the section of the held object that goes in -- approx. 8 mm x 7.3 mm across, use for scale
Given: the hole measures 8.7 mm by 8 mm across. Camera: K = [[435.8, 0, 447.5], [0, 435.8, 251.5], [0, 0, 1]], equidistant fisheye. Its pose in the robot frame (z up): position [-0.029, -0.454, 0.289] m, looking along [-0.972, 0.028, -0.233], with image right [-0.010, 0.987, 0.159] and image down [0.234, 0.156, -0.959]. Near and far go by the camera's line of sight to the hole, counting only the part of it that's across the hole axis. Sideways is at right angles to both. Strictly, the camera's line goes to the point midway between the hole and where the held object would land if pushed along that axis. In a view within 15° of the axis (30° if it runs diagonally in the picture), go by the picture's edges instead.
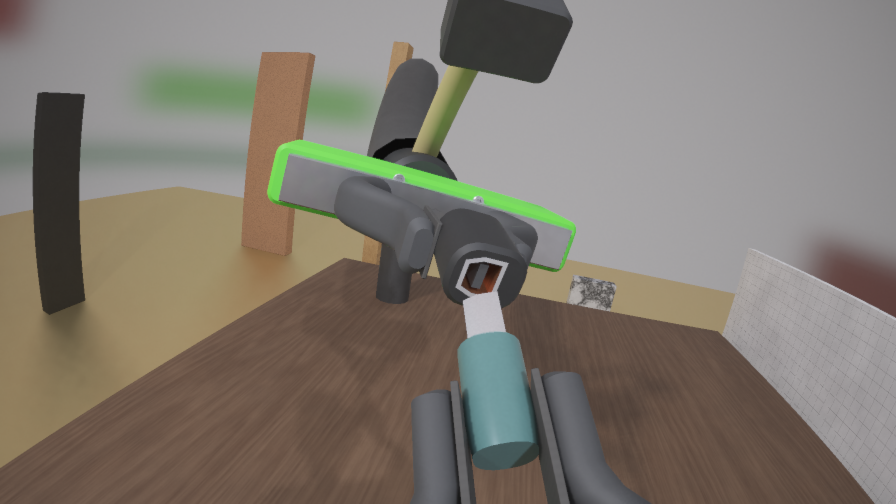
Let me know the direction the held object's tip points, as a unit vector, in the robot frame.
[-0.89, -0.15, 0.43]
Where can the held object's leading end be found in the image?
x=481, y=306
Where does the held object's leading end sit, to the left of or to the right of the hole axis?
Left
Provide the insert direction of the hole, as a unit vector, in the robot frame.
[-0.96, -0.18, 0.19]
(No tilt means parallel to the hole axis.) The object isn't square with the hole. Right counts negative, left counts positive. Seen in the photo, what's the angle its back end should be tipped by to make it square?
-8.5°
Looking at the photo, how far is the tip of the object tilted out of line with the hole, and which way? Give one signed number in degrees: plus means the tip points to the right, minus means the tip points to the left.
8.5°
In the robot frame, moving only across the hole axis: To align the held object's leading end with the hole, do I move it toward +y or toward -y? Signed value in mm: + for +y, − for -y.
+2.1
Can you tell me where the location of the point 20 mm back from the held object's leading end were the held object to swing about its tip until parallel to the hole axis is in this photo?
x=504, y=367
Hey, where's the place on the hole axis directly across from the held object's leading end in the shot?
x=491, y=303
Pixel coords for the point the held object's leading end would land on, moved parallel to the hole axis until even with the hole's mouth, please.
x=471, y=280
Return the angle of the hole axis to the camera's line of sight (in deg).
32.0
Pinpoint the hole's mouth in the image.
x=480, y=278
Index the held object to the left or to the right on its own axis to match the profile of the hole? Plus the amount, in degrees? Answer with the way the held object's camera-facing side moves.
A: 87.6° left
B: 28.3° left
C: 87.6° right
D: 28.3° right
D
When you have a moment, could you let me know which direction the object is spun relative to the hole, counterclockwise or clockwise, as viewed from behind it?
Counterclockwise
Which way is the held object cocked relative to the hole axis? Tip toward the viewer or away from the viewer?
Toward
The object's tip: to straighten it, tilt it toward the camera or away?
Away, by 12.3°.
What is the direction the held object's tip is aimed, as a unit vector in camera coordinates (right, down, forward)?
[-0.07, -0.65, 0.76]
